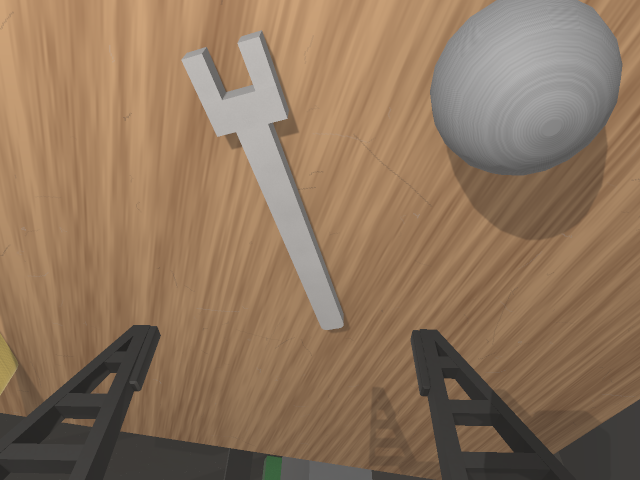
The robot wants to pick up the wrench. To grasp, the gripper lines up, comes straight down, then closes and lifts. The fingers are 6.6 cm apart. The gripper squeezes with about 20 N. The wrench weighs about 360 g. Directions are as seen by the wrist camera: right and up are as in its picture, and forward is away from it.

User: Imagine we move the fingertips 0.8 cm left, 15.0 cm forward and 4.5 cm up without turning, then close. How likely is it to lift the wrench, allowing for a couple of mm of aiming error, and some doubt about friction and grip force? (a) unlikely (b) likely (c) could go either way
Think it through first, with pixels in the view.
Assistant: Open fingertips: (237, 204) and (345, 206)
Their height above the table: 0.6 cm
Way in: clear.
The fingers overlap it by 0.4 cm from their tips.
Width at the pads: 1.8 cm
Once gripped, the pads press on it about 15° from head-on.
Weight: about 360 g
Center of mass: (286, 206), 0.1 cm horizontally from the middle of where it's gripped
The pads can hold that.
Answer: b
